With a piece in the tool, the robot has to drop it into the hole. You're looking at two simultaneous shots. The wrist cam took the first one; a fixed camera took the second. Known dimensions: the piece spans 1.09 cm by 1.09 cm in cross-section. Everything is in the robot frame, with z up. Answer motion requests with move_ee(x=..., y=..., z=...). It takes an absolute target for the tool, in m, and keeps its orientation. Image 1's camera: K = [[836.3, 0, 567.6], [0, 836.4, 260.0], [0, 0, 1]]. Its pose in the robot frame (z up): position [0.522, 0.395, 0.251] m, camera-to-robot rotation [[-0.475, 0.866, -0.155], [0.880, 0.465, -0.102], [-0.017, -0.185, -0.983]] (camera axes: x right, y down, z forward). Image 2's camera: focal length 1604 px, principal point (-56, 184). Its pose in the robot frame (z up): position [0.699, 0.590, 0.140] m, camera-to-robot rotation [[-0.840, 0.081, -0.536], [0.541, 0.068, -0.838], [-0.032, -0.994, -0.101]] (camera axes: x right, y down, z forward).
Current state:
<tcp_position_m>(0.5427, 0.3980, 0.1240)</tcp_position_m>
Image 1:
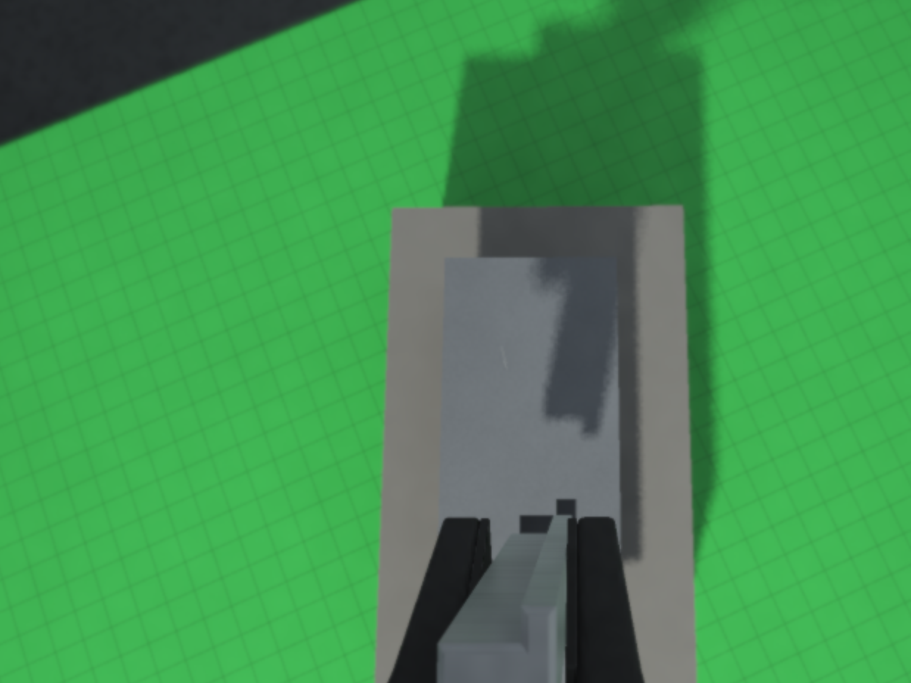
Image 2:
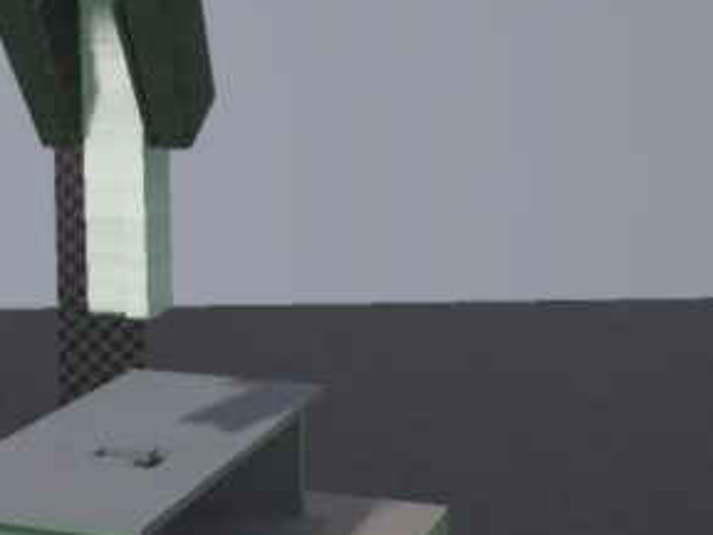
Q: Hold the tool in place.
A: move_ee(x=0.5427, y=0.3980, z=0.1240)
